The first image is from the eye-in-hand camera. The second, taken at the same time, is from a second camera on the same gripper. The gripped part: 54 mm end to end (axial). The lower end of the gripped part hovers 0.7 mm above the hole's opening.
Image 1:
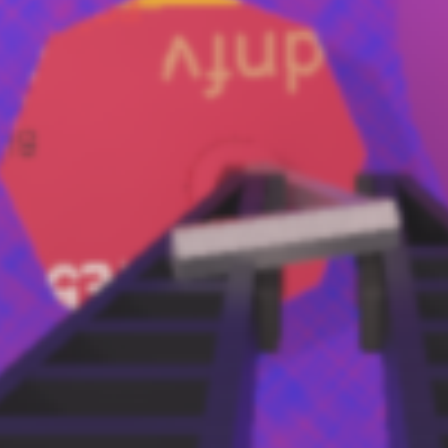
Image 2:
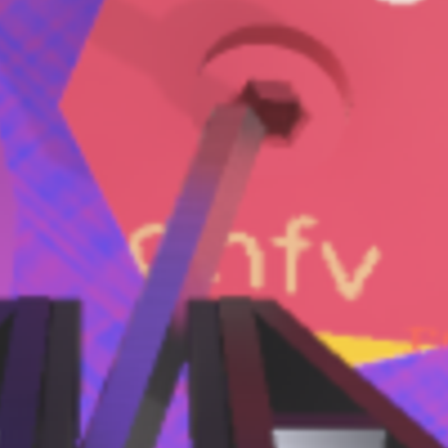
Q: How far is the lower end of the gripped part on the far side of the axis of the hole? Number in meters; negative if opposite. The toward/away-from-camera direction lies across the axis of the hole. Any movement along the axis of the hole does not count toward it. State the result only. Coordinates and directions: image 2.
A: 0.0017

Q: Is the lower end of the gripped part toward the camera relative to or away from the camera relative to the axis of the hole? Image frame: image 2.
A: Away

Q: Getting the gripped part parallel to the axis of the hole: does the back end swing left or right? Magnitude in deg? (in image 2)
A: Right, 1°

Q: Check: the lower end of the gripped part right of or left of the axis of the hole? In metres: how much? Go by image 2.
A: Left, 0.0020 m

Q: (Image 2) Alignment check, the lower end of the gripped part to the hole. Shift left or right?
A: Right

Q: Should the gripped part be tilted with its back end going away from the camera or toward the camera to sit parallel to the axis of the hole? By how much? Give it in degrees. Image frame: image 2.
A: Toward, 2°

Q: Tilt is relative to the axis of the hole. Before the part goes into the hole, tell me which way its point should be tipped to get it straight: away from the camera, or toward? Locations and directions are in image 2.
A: Away
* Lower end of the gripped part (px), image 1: (257, 179)
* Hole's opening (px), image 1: (238, 188)
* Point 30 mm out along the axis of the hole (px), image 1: (284, 221)
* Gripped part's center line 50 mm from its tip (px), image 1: (361, 224)
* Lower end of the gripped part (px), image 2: (235, 125)
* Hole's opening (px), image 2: (266, 112)
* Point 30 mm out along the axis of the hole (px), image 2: (191, 342)
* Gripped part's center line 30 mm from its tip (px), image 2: (147, 365)
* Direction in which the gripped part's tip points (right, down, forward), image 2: [0.24, -0.55, 0.80]
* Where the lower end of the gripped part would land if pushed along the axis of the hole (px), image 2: (237, 121)
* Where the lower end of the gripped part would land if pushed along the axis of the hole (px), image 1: (256, 179)

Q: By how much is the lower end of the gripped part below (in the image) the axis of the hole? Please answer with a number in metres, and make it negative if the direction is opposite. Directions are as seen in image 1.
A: -0.0012

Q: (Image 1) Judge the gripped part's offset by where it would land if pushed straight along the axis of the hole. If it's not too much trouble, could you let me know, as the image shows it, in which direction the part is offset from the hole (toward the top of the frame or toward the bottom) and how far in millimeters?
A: Toward the top of the frame, 1.2 mm

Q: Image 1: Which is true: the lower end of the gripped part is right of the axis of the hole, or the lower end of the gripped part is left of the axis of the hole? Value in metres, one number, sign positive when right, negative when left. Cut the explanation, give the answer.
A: 0.0024
